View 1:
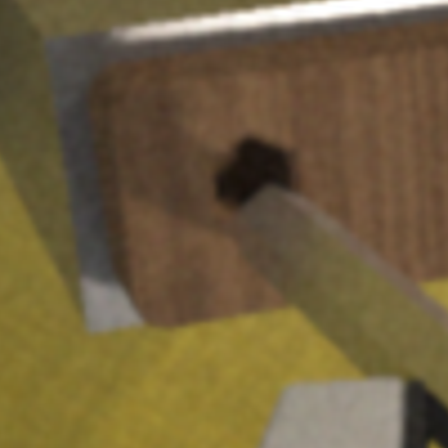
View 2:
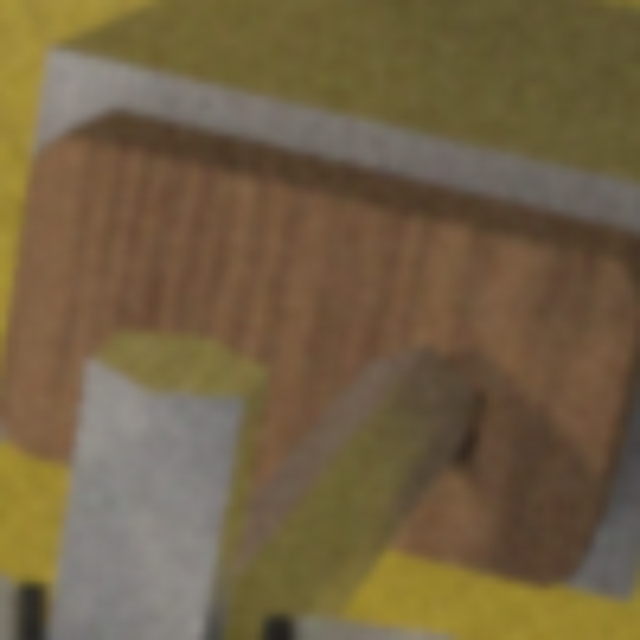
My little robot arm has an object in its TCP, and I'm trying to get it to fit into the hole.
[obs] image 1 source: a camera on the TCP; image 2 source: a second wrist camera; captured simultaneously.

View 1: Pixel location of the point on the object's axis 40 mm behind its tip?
[399, 337]
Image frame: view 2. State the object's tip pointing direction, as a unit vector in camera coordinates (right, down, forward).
[0.28, -0.38, 0.88]
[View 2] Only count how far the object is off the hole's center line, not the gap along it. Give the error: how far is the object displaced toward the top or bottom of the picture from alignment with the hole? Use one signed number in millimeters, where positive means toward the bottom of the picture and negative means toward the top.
-3 mm
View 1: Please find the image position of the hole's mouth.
[254, 181]
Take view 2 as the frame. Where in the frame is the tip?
[417, 399]
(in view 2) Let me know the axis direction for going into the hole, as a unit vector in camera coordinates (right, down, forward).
[0.25, -0.33, 0.91]
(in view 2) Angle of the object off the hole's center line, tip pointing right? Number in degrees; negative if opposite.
2
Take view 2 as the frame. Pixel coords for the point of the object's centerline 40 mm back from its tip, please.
[267, 591]
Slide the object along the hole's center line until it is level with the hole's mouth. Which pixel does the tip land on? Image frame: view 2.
[433, 378]
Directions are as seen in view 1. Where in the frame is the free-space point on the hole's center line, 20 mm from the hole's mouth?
[305, 238]
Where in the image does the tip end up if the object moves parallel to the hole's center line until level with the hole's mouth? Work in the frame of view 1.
[258, 208]
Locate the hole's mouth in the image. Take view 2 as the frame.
[426, 416]
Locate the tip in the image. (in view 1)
[273, 226]
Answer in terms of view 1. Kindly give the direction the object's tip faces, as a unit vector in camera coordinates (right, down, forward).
[-0.41, -0.32, 0.85]
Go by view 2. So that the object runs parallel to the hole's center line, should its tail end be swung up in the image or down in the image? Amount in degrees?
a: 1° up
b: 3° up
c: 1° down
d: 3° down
b
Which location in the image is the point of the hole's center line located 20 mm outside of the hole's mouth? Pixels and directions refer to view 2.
[372, 490]
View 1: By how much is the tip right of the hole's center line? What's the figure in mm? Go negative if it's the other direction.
0
